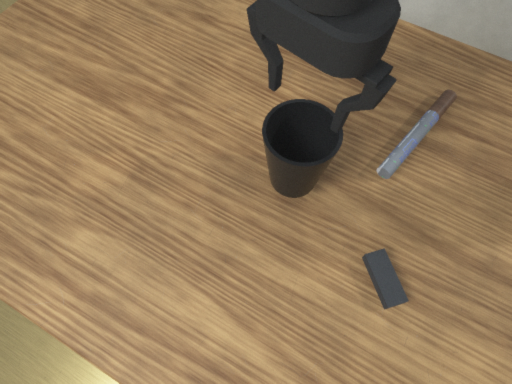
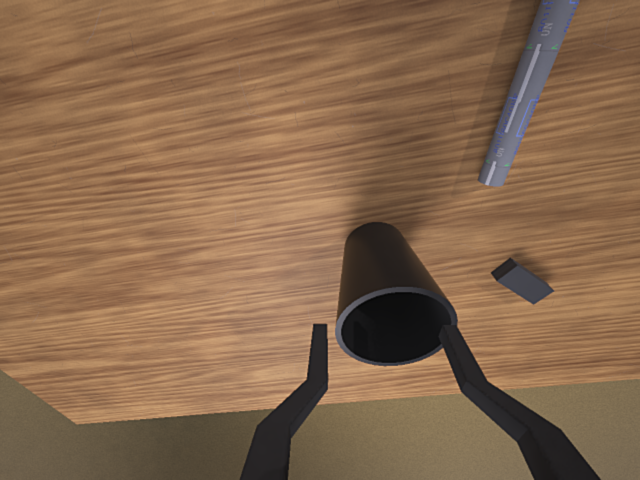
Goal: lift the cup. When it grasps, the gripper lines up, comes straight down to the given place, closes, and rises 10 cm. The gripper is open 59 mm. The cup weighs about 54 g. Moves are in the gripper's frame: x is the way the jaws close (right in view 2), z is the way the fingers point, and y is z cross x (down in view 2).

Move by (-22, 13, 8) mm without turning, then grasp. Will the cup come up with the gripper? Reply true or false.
false

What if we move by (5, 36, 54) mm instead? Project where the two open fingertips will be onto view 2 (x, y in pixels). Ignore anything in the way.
(332, 302) and (411, 303)

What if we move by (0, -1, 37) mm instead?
(326, 280) and (420, 281)

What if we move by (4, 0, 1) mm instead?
(335, 328) and (447, 329)

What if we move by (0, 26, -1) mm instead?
(326, 360) and (429, 361)
